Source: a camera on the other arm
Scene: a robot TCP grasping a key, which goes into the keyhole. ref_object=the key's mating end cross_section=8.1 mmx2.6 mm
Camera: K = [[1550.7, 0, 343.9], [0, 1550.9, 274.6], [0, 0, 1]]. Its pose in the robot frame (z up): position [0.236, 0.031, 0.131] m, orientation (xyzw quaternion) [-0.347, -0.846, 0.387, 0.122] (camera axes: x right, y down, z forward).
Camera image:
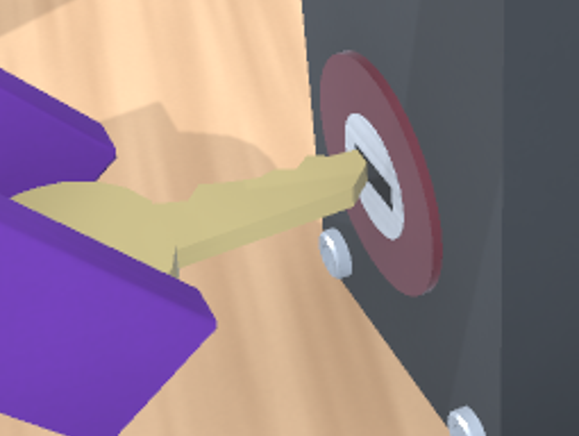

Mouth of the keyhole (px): [373, 176]
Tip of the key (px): [361, 165]
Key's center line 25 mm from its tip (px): [140, 242]
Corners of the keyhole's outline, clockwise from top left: [354, 141], [391, 187], [393, 212], [356, 166]
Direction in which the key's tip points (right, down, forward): [0.90, -0.33, 0.29]
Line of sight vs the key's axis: 71°
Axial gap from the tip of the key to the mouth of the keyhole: 1.3 mm
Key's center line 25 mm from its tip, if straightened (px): [139, 241]
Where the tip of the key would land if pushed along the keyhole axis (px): [372, 161]
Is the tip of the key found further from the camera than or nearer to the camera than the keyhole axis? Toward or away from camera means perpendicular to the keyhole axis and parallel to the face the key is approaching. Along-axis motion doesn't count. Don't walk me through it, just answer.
Nearer
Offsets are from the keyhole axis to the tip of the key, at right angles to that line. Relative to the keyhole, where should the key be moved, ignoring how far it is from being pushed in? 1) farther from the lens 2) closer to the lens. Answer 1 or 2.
1
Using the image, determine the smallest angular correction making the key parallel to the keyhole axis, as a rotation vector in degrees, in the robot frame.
[0, 0, 0]
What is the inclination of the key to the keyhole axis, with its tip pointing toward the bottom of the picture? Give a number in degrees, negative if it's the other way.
0
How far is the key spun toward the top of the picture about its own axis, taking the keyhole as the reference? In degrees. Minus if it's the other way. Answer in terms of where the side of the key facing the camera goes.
-3
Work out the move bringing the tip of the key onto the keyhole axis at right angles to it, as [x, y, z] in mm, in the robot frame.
[0.0, 0.0, -2.0]
